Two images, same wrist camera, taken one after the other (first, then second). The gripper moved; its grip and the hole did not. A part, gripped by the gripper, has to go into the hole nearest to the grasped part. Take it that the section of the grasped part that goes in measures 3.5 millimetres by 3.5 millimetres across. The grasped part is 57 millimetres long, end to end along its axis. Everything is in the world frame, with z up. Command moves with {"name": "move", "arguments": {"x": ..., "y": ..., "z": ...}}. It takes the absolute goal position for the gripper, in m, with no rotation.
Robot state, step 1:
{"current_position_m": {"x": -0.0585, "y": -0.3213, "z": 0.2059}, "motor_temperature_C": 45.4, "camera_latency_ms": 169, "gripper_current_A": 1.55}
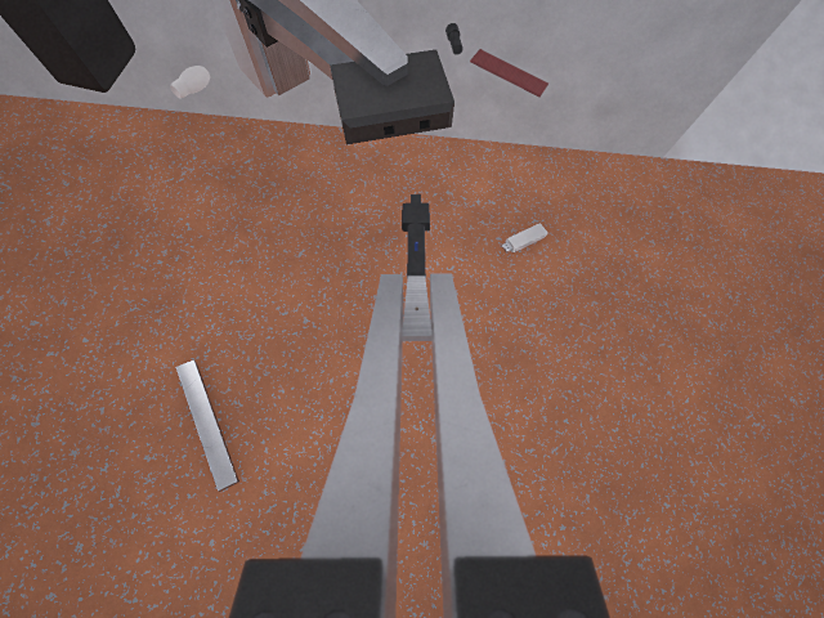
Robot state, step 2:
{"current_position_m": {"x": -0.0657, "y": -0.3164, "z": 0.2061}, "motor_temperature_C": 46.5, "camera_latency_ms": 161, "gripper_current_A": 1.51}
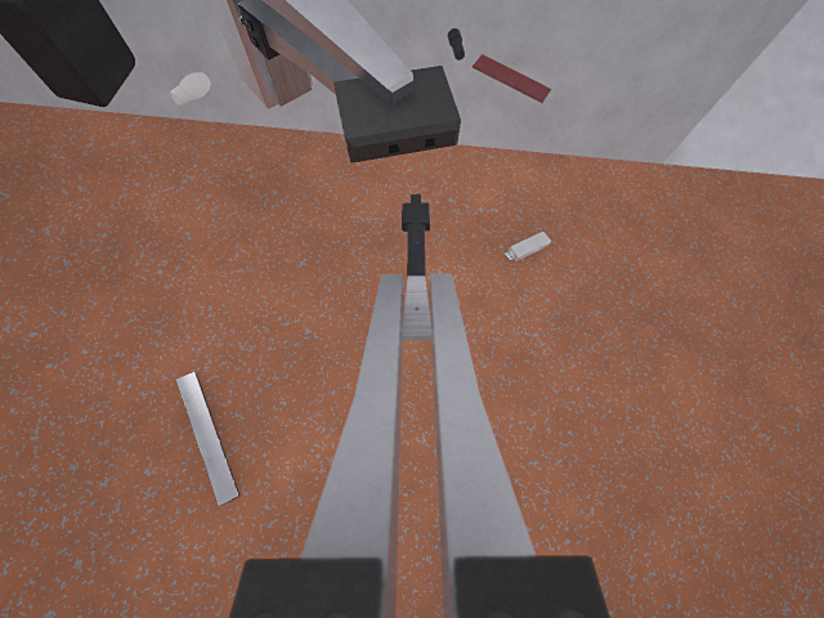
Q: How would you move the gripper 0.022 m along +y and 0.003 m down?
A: {"name": "move", "arguments": {"x": -0.0657, "y": -0.2944, "z": 0.2031}}
